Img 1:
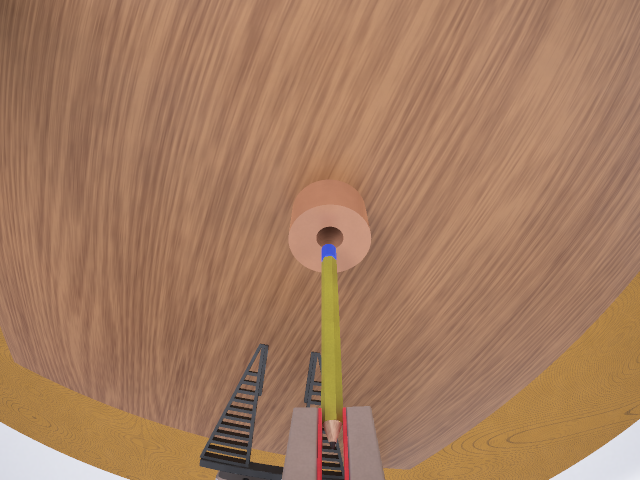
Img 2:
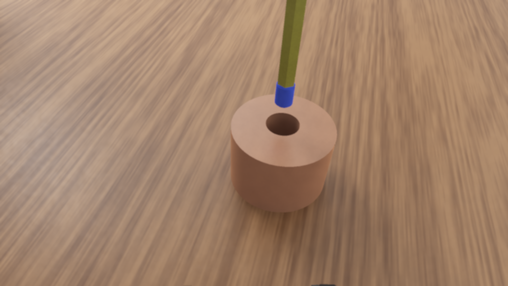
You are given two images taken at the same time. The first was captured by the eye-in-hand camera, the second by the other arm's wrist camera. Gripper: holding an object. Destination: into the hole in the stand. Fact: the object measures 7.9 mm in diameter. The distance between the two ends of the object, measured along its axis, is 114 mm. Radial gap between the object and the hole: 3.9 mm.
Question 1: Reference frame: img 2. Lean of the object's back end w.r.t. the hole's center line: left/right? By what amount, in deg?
0 deg
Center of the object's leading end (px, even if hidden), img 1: (328, 248)
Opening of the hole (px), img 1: (329, 238)
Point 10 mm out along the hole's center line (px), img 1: (330, 248)
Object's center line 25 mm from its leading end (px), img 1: (329, 278)
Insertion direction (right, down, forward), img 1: [0.00, -0.56, 0.83]
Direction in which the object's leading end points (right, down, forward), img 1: [0.01, -0.57, 0.82]
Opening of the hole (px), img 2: (282, 123)
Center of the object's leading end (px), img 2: (283, 103)
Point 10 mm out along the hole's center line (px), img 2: (285, 107)
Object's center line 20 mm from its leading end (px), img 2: (288, 64)
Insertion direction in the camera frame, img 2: [-0.05, 0.70, 0.71]
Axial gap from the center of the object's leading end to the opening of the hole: 11 mm
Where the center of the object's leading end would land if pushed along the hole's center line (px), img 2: (280, 123)
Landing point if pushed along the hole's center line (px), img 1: (328, 237)
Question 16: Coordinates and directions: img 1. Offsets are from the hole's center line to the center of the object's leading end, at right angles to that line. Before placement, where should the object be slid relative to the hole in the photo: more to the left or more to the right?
It should be slid more to the right.
